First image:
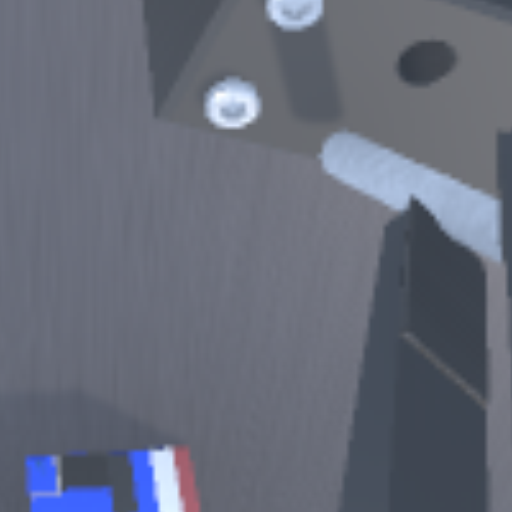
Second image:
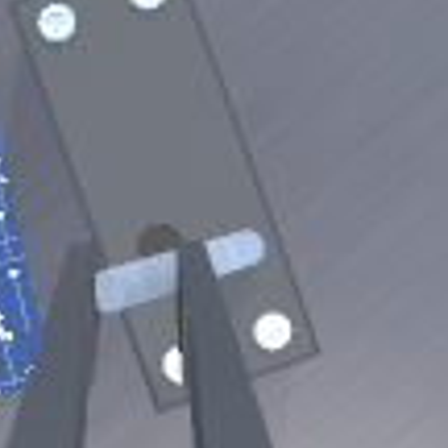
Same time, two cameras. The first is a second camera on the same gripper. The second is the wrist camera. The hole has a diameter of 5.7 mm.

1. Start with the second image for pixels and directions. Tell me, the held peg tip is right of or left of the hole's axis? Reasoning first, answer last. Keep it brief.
Tip at (249, 247), hole at (159, 245)
Gap along the axis ≈ 3.1 mm
Pushed straight in, it lands at (246, 247)
Its miss has a component of 86.9 px right
Scale that way ≈ 7.47 px/mm
Offset = 86.9 / 7.47 = 11.6 mm
=> Right
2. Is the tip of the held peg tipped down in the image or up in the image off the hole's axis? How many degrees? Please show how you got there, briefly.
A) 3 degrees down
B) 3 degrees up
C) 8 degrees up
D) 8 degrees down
Tip at (249, 247)
30 mm back along its center line: (123, 286)
If it were straight, that would be at (278, 245)
The difference has a component of 41.6 px down in the image
At about 9.44 px/mm, that's 41.6 / 9.44 = 4.4 mm
Its rear end leans asin(4.4 / 30) = 8° that way, so its tip points up in the image
=> C
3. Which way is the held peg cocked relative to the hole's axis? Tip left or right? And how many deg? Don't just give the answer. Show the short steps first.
Tip at (249, 247)
30 mm back along its center line: (123, 286)
If it were straight, that would be at (278, 245)
The difference has a component of 153.2 px left
At about 9.43 px/mm, that's 153.2 / 9.43 = 16.2 mm
Its rear end leans asin(16.2 / 30) = 33° that way, so its tip points right
=> 33 degrees right
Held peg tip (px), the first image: (341, 154)
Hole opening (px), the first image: (426, 63)
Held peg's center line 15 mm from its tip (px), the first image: (419, 192)
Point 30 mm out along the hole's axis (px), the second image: (166, 243)
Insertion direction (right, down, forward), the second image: [-0.01, -0.05, 1.00]
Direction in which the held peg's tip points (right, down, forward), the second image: [0.53, -0.19, 0.83]
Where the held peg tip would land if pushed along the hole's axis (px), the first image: (336, 131)
